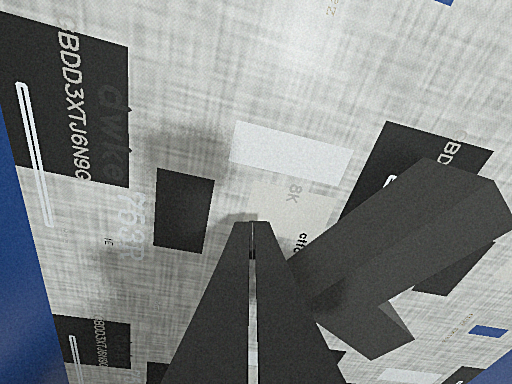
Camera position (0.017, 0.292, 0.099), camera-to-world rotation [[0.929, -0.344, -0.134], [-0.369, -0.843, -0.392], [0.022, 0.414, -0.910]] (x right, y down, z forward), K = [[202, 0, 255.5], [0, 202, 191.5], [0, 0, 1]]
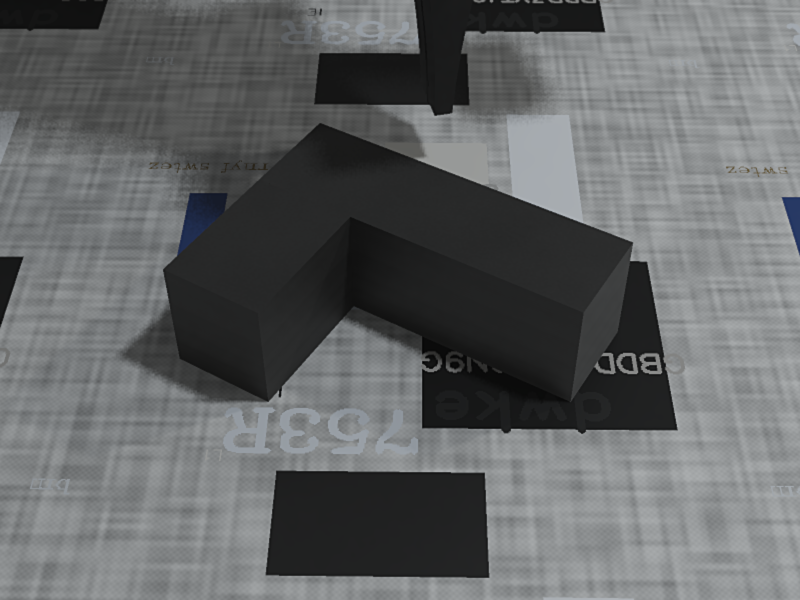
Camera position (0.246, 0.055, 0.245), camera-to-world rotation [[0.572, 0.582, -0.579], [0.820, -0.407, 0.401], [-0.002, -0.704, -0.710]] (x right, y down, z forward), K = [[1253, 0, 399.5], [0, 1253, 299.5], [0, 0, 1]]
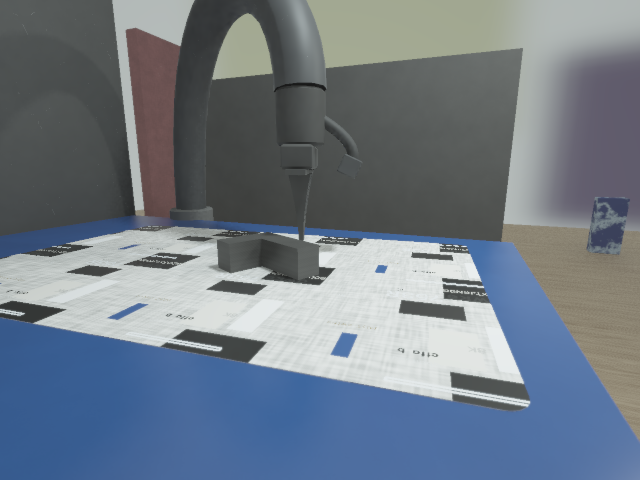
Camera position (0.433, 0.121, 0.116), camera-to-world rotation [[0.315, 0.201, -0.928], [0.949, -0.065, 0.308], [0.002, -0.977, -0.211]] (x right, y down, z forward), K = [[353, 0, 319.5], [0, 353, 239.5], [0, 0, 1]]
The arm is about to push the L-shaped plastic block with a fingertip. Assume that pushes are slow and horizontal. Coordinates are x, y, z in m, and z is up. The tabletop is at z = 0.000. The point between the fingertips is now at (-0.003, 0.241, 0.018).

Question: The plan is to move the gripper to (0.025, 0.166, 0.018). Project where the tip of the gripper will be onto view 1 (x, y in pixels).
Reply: (341, 307)

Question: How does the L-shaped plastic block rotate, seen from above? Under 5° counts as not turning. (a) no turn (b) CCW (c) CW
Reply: b
